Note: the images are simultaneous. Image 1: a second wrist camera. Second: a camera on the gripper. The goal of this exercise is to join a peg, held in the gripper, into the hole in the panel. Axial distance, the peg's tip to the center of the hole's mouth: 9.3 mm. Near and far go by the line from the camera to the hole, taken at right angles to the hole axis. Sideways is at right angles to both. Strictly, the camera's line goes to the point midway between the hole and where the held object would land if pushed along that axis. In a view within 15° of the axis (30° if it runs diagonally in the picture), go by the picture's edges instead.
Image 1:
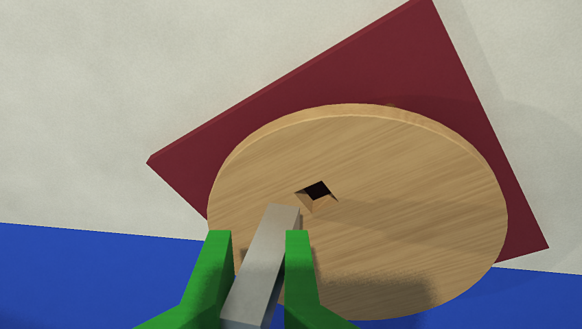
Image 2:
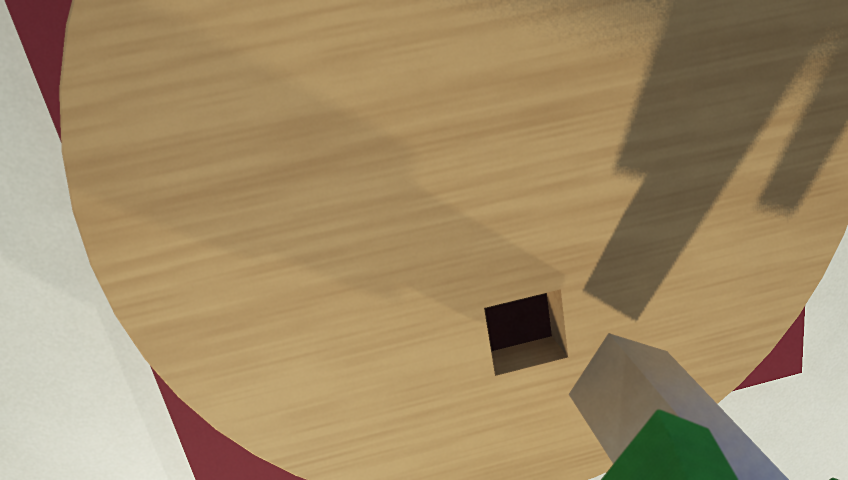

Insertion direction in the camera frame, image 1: [0.11, -0.61, 0.78]
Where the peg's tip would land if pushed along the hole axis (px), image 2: (591, 342)
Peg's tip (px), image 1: (284, 217)
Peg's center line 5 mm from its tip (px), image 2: (635, 395)
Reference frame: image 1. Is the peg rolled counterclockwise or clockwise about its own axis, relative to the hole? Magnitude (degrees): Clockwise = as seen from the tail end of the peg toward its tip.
Clockwise, 34°
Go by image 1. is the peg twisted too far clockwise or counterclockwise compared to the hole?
clockwise
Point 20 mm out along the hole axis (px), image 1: (312, 238)
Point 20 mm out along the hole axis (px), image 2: (579, 407)
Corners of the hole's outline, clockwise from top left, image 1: (293, 192), (321, 180), (339, 202), (311, 213)
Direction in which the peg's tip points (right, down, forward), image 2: [-0.22, -0.44, 0.87]
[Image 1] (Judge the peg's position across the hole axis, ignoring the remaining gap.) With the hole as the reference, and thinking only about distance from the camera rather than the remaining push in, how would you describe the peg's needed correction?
Closer to the camera
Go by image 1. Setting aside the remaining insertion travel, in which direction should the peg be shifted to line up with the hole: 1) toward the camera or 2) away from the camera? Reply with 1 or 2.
1
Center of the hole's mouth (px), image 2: (527, 333)
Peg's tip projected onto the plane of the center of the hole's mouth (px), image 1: (287, 199)
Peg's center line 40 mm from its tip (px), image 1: (251, 306)
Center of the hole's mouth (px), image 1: (316, 197)
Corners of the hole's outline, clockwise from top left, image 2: (483, 307), (560, 289), (568, 357), (495, 376)
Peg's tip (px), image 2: (618, 372)
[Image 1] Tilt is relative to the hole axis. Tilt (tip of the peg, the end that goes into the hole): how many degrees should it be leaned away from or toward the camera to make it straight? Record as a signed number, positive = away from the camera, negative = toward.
-5°
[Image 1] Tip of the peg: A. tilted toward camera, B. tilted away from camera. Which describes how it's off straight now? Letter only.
B
